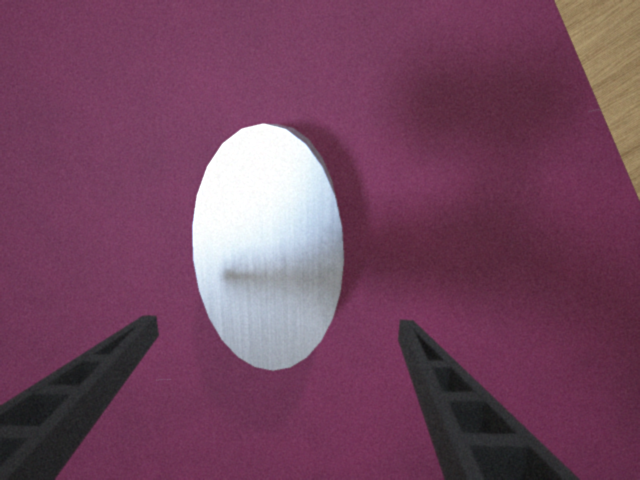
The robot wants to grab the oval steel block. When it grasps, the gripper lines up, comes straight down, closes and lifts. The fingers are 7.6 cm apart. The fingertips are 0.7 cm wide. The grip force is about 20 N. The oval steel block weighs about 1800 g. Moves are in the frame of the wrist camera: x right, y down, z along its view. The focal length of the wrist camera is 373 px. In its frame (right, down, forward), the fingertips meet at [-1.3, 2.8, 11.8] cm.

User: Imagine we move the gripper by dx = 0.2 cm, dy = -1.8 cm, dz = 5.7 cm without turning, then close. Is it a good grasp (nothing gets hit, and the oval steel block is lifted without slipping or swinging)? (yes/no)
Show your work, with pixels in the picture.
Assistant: Open fingertips: [214, 259] and [376, 262]
Their height above the table: 2.4 cm
Way in: a finger hits the oval steel block at [194, 266].
Answer: no
